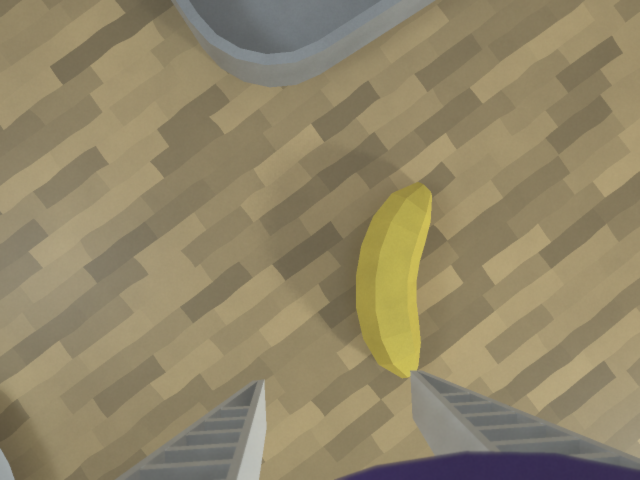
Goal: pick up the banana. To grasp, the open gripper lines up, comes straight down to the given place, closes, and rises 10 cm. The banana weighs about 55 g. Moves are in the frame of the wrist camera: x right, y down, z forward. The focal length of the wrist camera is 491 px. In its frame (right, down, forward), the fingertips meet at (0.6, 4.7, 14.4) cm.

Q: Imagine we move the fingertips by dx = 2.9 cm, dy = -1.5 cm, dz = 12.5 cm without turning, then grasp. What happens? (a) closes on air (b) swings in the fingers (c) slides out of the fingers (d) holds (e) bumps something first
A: d
